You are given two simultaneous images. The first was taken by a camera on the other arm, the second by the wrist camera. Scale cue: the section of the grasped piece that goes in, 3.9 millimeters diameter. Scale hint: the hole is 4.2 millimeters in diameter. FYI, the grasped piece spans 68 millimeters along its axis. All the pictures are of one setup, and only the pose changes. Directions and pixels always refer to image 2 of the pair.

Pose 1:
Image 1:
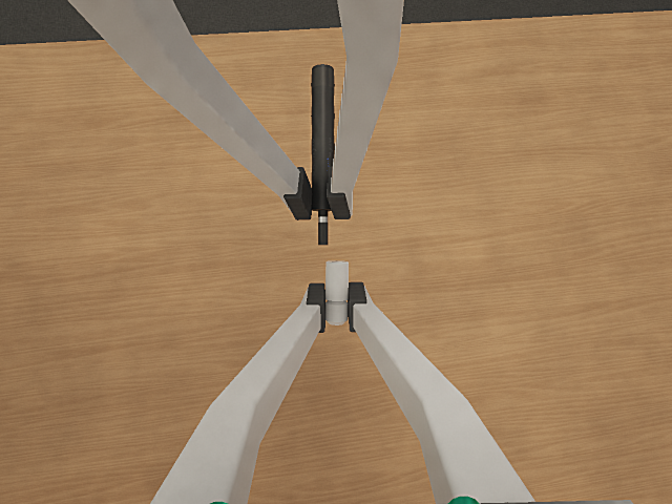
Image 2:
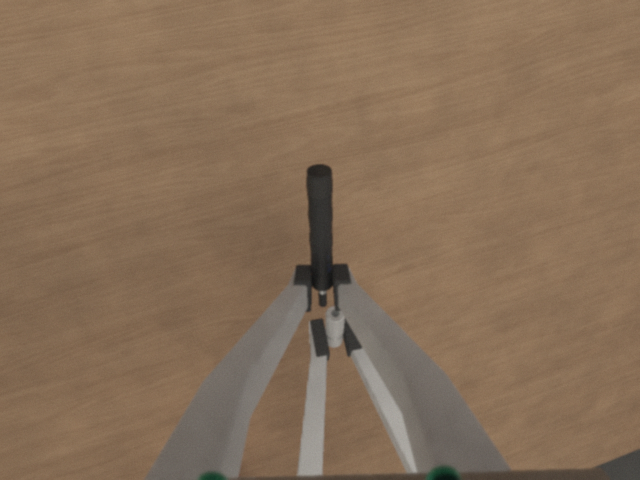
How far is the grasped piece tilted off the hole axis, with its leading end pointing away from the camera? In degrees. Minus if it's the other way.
-4
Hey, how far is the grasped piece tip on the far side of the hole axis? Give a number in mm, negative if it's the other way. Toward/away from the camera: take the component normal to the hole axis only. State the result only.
0.5
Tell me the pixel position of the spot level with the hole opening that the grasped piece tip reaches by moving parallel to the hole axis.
(322, 311)
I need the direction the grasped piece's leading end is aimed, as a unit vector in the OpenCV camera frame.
[0.02, 0.75, 0.66]

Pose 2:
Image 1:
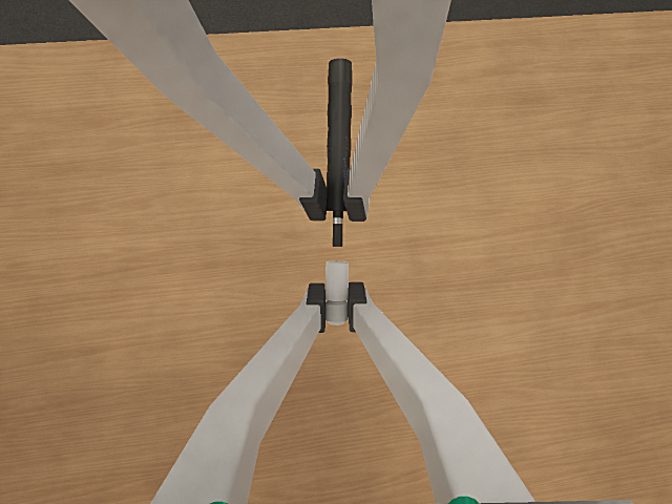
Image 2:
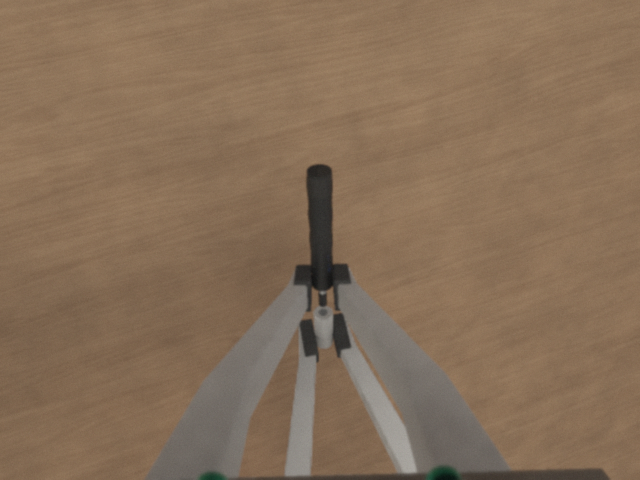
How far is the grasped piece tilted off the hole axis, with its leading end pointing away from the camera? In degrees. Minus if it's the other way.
0
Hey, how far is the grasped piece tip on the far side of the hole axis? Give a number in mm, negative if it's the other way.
0.0
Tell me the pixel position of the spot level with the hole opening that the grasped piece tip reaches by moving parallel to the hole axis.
(323, 312)
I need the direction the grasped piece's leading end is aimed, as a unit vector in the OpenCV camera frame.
[0.02, 0.75, 0.66]
